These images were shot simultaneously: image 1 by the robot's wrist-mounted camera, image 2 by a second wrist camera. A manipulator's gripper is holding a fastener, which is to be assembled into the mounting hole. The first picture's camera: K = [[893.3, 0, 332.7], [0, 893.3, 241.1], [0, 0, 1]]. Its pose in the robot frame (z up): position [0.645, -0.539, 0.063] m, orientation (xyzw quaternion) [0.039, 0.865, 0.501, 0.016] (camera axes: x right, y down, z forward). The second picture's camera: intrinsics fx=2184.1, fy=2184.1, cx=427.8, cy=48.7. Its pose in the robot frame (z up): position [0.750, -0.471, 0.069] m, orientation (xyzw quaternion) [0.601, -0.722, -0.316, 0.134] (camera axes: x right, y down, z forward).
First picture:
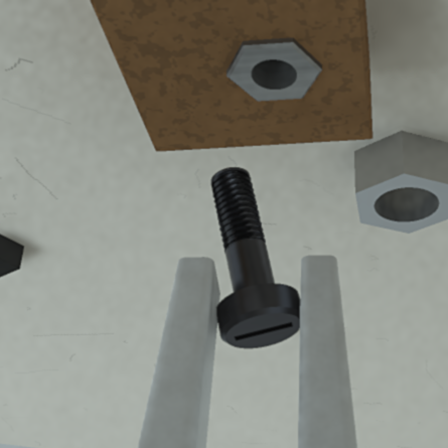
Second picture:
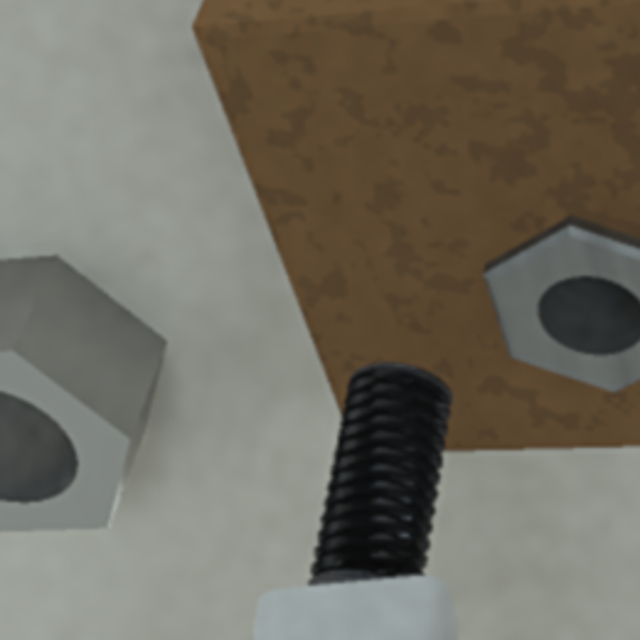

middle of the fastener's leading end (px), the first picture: (230, 178)
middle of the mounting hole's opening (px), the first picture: (274, 74)
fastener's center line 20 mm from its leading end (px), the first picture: (256, 298)
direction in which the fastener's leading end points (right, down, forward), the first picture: [-0.23, -0.84, 0.48]
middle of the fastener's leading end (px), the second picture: (401, 388)
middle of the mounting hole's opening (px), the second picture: (592, 316)
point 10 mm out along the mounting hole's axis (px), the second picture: (569, 442)
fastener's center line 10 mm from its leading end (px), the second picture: (370, 556)
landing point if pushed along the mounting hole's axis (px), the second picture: (442, 234)
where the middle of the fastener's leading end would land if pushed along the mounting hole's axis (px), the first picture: (234, 110)
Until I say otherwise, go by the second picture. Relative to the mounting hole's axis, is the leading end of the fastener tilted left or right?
left
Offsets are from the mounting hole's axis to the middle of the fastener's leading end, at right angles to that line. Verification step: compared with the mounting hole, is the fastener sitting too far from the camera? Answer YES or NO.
NO
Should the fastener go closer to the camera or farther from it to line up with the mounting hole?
Farther
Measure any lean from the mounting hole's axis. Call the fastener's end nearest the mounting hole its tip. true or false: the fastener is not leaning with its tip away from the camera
true
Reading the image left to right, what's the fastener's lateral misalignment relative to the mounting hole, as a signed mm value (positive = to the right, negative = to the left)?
-9.7 mm
